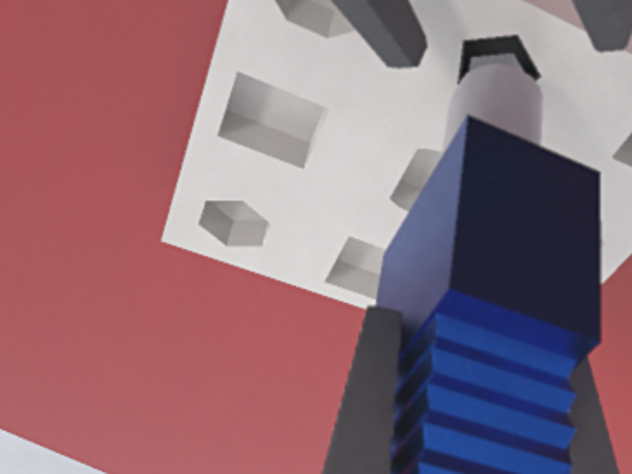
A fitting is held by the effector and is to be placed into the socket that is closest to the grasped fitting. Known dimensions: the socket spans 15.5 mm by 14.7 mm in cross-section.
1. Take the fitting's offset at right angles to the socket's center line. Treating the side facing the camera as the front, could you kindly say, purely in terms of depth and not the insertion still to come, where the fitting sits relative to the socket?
Behind it
